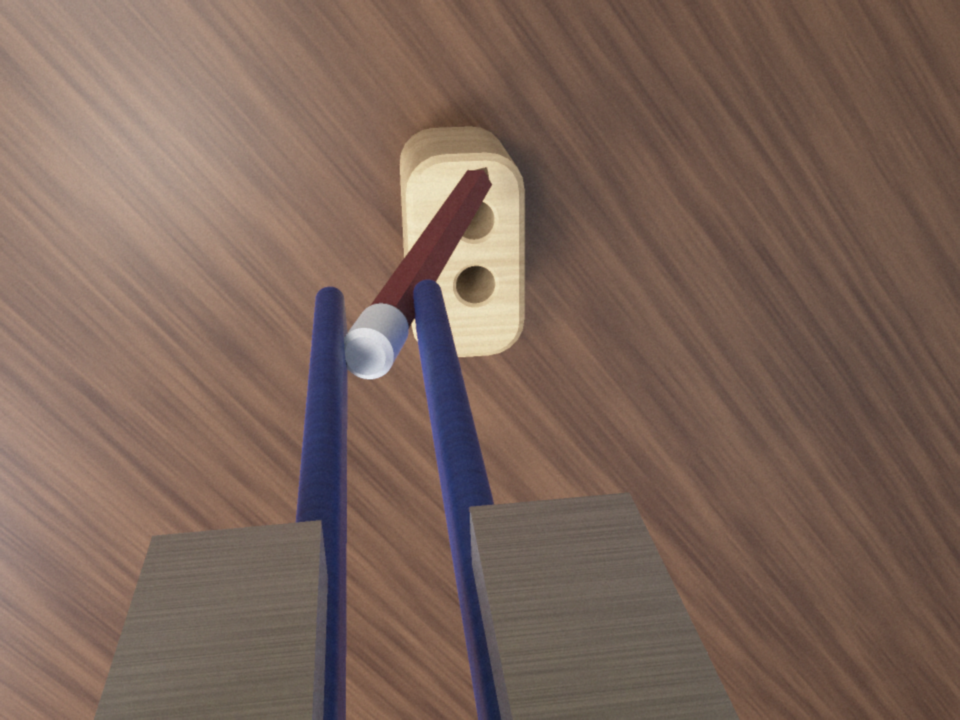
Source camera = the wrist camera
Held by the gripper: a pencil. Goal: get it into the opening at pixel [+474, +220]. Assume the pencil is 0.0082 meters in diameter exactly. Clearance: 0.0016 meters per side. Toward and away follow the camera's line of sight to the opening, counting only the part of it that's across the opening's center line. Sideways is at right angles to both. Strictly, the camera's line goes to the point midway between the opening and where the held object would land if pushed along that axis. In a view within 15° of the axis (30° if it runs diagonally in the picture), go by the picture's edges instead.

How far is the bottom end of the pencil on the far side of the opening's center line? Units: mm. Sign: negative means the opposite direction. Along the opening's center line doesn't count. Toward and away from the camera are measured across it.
-14.8

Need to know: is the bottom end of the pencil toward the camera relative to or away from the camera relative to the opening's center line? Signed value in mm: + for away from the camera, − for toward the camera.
-14.8

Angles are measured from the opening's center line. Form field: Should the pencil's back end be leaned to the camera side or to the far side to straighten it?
The back end should be leaned 6.5° to the far side.

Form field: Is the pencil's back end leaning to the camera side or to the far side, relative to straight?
The back end leans 6.5° to the camera side.
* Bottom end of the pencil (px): [486, 168]
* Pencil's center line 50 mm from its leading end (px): [452, 220]
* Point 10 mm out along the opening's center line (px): [478, 231]
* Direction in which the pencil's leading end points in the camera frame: [0.15, -0.39, 0.91]
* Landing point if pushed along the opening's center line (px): [480, 159]
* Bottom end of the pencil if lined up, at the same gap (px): [479, 232]
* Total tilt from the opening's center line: 15.1 degrees
